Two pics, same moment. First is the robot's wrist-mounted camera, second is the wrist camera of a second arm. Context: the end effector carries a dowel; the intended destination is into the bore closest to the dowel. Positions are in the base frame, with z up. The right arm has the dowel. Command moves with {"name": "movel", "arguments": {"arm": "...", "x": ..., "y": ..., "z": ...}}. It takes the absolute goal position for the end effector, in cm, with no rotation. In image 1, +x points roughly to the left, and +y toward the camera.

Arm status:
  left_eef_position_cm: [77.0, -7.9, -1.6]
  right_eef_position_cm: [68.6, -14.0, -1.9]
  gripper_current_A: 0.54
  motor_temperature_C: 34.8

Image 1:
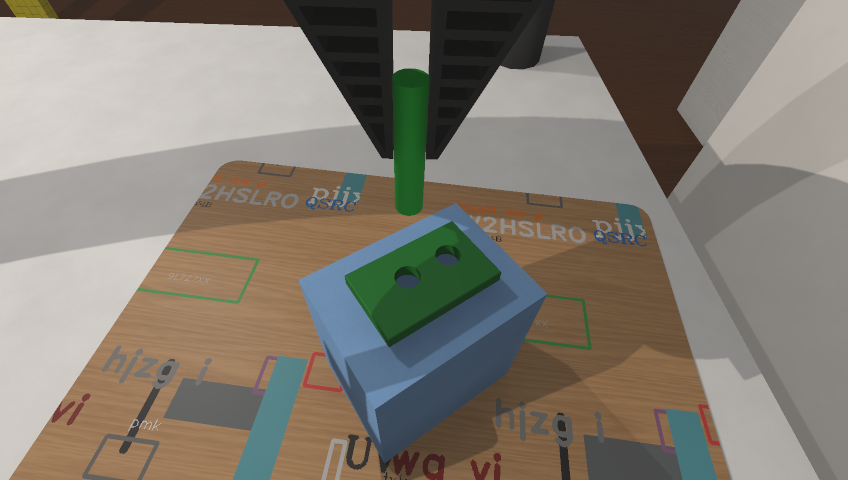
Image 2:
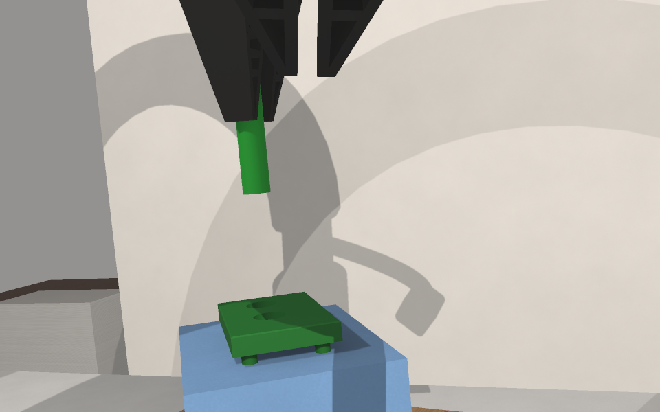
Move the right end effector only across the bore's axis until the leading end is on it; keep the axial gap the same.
{"name": "movel", "arguments": {"arm": "right", "x": 68.6, "y": -14.0, "z": -1.9}}

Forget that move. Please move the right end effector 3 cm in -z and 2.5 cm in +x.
{"name": "movel", "arguments": {"arm": "right", "x": 71.1, "y": -14.0, "z": -4.9}}
